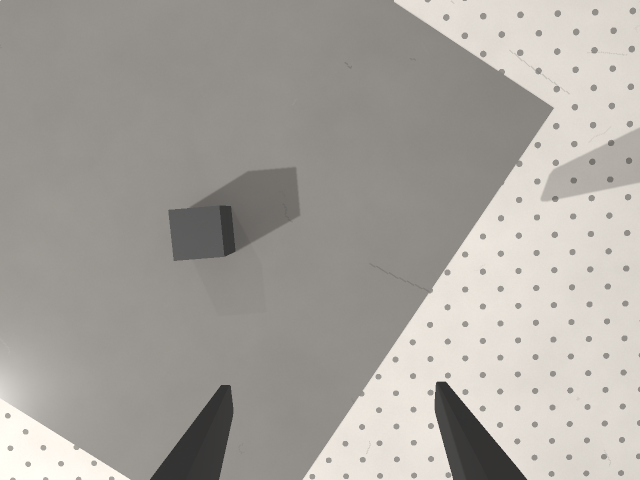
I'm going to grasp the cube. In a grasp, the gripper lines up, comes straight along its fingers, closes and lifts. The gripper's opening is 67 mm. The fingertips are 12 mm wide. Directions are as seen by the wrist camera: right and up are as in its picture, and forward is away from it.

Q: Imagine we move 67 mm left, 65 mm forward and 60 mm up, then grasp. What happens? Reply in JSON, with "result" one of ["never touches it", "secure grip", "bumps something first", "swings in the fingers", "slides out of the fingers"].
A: {"result": "secure grip"}

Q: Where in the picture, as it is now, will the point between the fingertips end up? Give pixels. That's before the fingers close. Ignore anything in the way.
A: (191, 222)

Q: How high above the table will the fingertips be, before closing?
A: 23 mm

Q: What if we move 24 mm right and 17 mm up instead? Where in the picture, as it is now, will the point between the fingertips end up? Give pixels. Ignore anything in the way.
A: (406, 345)

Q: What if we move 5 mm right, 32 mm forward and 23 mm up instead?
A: (342, 310)
